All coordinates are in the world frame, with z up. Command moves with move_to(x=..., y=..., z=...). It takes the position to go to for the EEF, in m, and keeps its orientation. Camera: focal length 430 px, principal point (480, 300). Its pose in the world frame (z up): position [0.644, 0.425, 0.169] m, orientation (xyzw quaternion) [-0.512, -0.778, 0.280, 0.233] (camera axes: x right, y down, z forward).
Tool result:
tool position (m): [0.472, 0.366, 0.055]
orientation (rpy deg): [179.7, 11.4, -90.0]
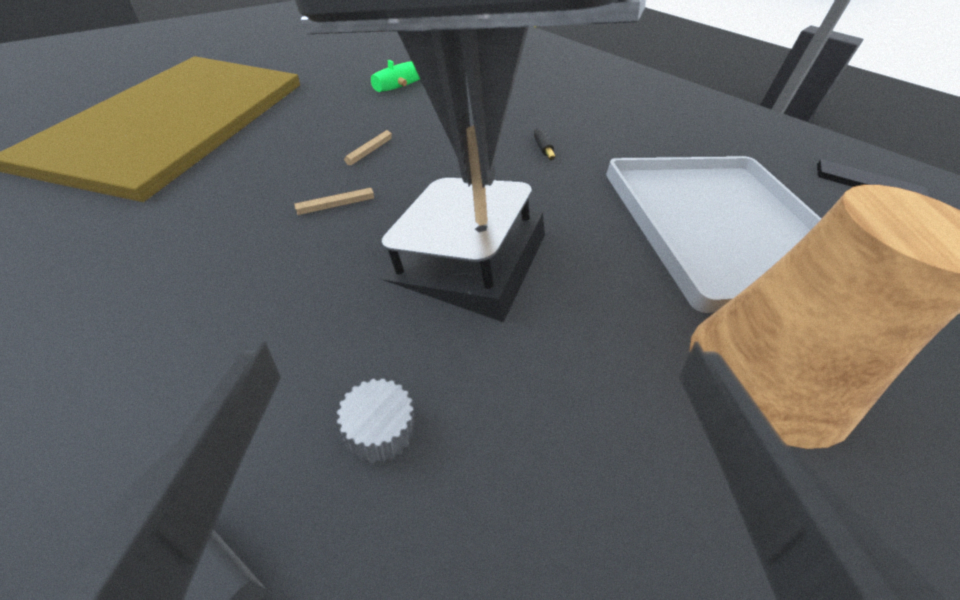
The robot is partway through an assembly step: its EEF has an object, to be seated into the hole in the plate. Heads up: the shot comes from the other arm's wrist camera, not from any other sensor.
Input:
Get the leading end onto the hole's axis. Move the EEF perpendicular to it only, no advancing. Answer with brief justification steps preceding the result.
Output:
Now at [0.472, 0.366, 0.055]
Move by [0.004, 0.001, 0.000]
x: 0.472 + 0.004 = 0.476
y: 0.366 + 0.001 = 0.367
z: 0.055 + 0.000 = 0.055
=> move_to(x=0.476, y=0.367, z=0.055)

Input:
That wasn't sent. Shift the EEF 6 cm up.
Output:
move_to(x=0.472, y=0.366, z=0.115)
